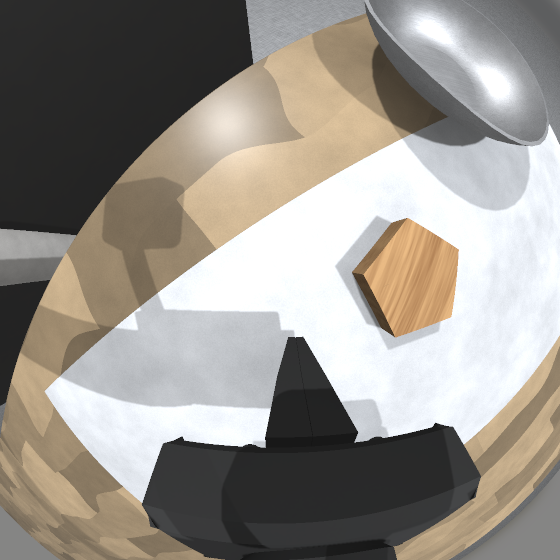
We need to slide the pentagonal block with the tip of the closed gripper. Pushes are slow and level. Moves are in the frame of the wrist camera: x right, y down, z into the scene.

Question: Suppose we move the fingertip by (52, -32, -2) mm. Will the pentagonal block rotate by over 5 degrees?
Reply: No.

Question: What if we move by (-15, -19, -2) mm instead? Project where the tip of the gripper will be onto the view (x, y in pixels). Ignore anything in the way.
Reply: (268, 315)

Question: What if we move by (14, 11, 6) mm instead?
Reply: (318, 363)

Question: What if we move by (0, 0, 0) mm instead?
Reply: (294, 348)
